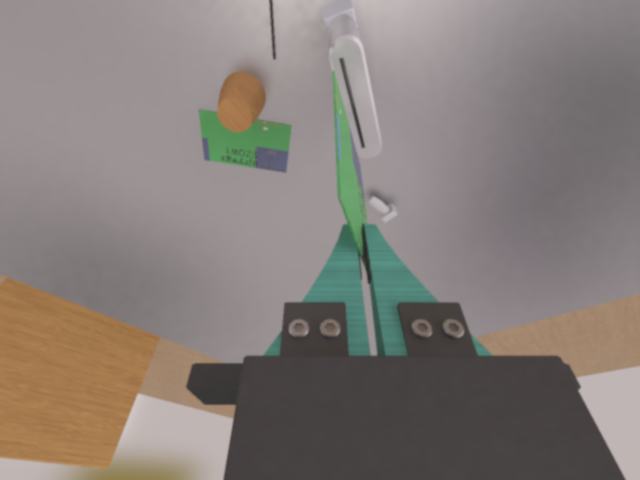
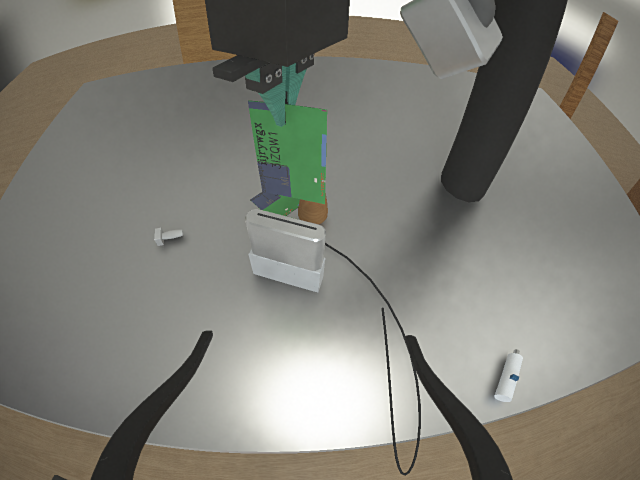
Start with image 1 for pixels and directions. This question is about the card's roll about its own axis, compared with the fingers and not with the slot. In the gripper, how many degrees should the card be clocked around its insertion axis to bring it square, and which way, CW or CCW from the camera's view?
18° CW
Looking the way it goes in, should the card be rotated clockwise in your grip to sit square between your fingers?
Yes
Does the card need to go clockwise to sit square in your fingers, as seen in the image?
Yes
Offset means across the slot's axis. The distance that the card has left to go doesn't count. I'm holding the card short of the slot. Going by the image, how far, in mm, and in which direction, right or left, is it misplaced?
4 mm, left
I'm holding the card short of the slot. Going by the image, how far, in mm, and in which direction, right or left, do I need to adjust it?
4 mm, right
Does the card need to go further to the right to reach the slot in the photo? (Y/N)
Y
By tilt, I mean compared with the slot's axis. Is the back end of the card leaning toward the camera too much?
No
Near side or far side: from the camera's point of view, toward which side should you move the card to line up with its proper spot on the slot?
Far side
